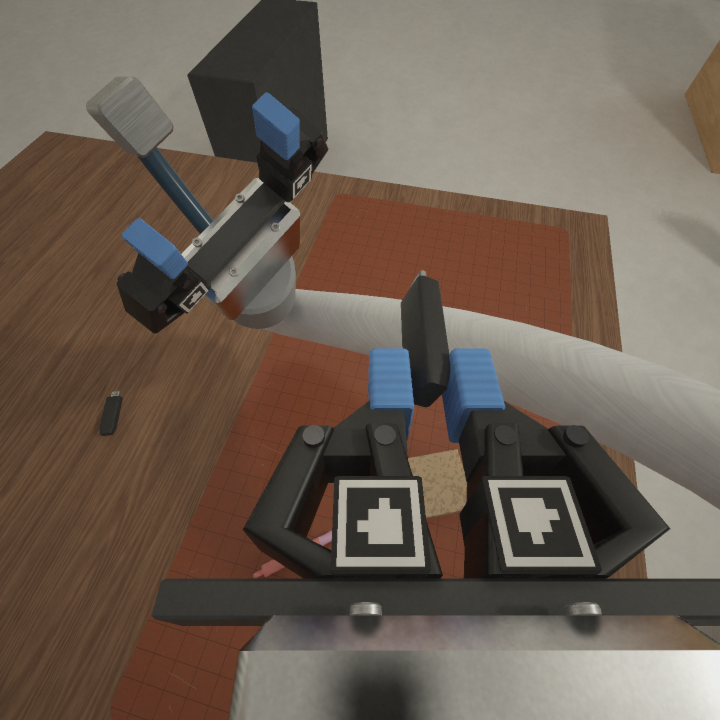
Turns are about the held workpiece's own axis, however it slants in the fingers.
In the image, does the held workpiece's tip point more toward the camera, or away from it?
Away
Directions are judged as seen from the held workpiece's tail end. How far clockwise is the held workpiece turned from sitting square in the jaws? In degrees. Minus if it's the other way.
+23
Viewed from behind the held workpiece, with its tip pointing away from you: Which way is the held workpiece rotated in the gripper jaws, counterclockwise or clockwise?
Clockwise
